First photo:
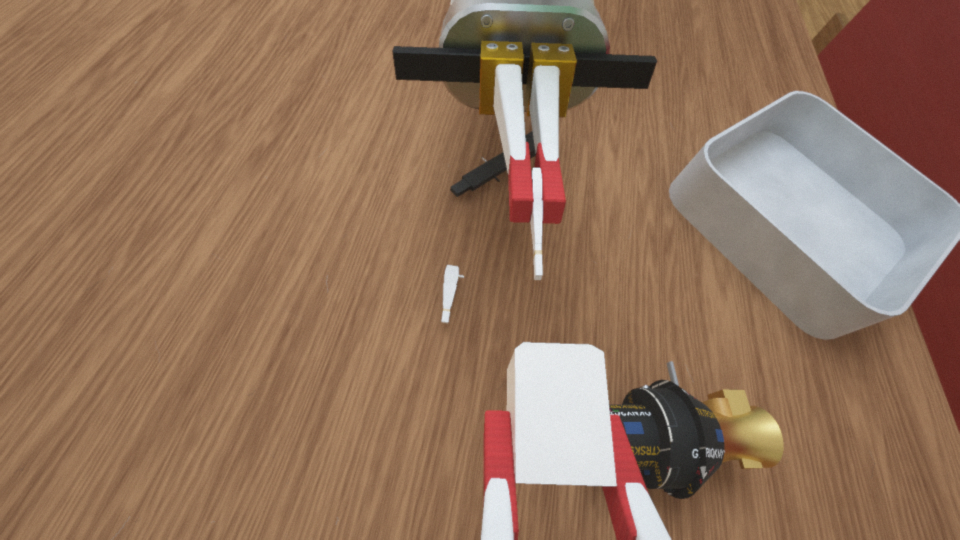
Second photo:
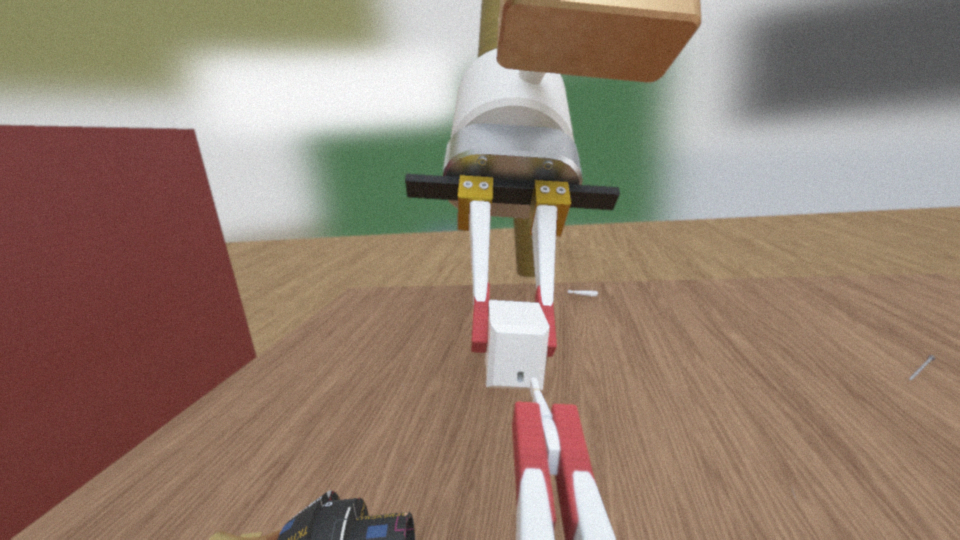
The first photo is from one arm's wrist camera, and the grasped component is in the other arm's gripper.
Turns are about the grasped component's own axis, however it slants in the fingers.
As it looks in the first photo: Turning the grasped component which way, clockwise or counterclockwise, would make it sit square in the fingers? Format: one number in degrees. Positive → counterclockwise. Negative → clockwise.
0
